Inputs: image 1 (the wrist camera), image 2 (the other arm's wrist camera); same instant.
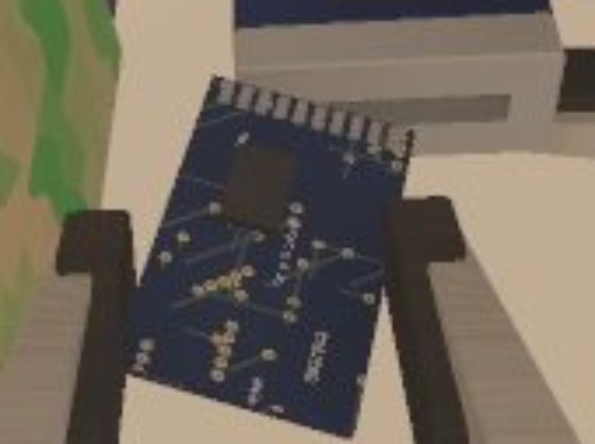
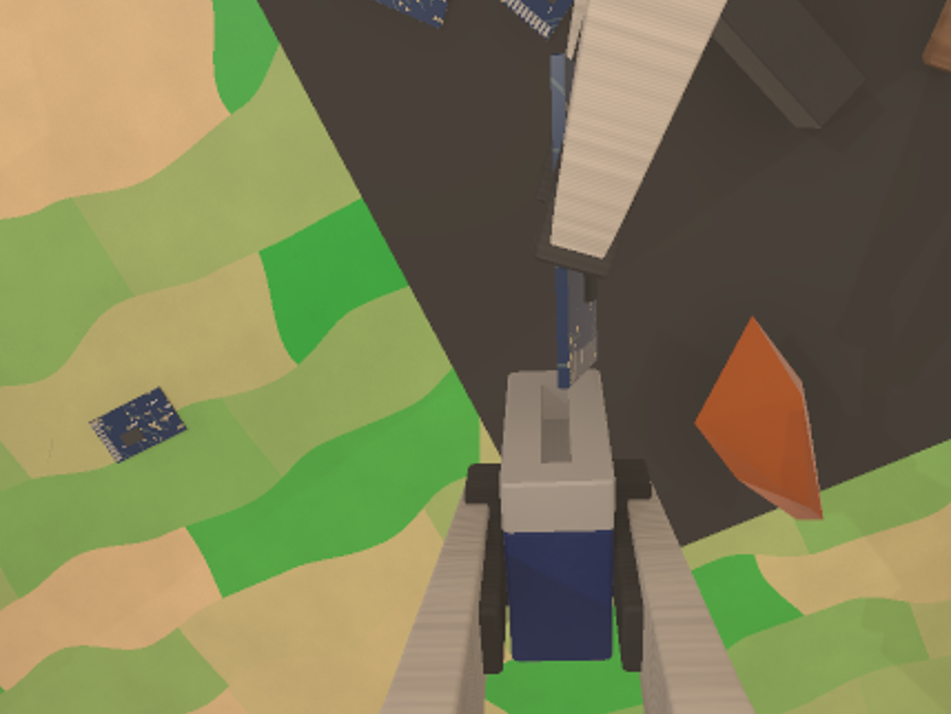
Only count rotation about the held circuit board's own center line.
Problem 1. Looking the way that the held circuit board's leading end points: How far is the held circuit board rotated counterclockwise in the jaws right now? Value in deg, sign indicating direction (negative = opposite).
-12

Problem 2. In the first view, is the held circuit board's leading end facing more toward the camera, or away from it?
Away

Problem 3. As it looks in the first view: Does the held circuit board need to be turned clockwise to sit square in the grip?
No

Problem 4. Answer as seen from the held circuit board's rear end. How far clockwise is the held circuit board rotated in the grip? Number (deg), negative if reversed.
12

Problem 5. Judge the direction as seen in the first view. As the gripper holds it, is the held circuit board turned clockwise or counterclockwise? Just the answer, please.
Clockwise
